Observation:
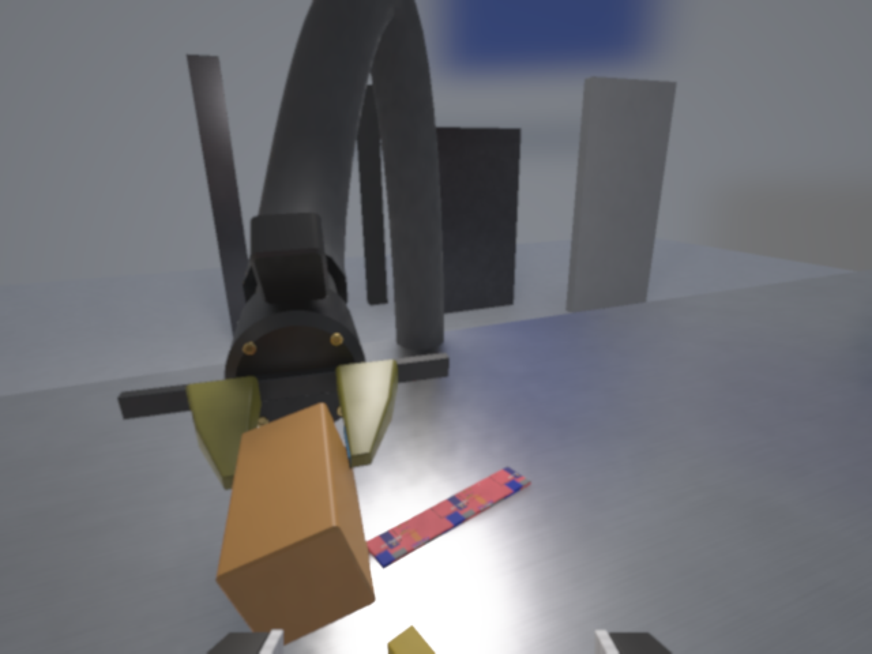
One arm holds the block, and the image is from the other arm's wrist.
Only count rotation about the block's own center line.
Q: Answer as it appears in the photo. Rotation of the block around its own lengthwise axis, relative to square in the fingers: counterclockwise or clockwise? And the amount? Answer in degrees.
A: counterclockwise, 16°
